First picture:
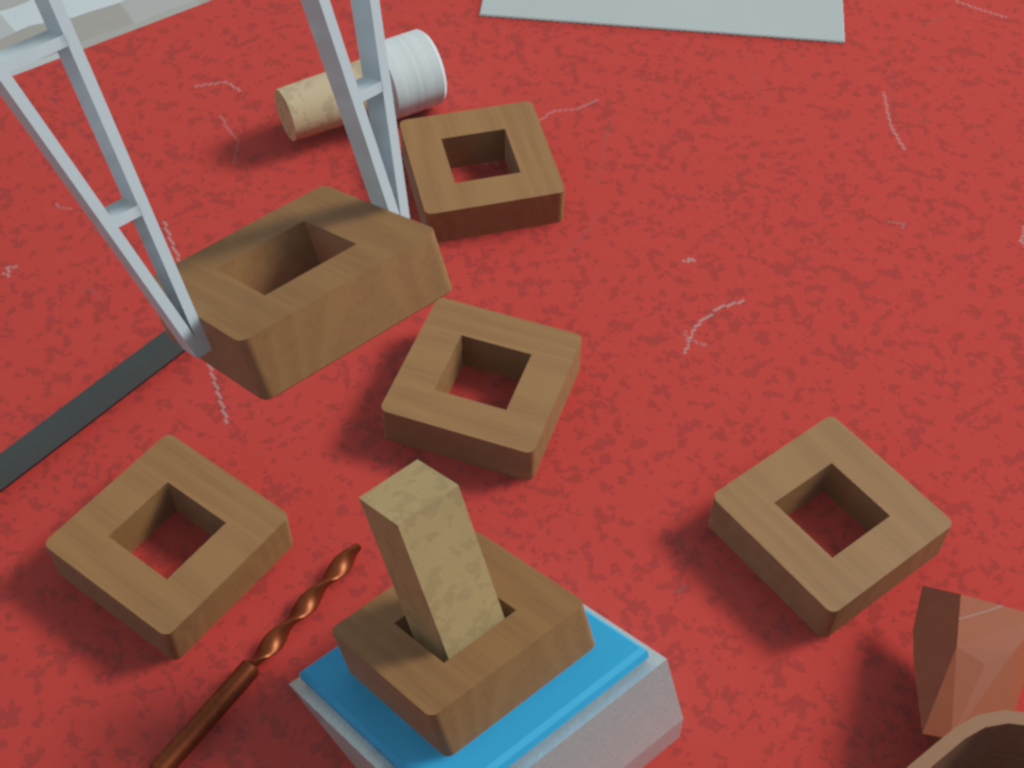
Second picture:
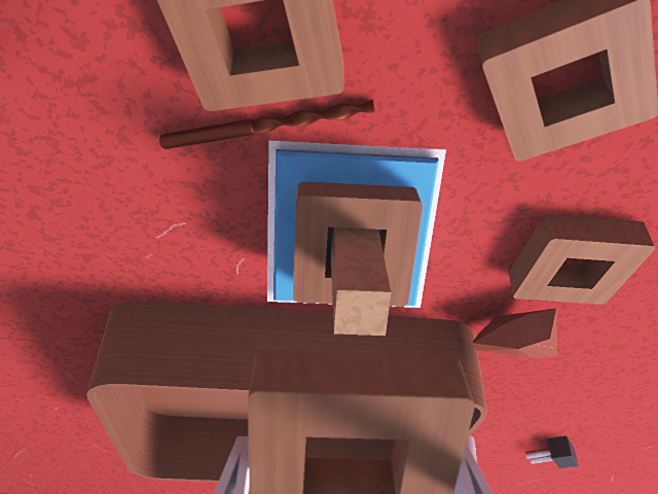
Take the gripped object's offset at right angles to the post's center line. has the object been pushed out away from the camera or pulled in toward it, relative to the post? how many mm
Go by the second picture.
pulled in toward the camera, 2.6 mm
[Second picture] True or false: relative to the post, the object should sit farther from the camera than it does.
True
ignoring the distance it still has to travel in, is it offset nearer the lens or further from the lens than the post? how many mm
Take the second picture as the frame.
nearer the lens, 2.6 mm
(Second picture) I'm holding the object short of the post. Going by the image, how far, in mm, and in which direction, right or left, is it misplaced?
4.8 mm, left
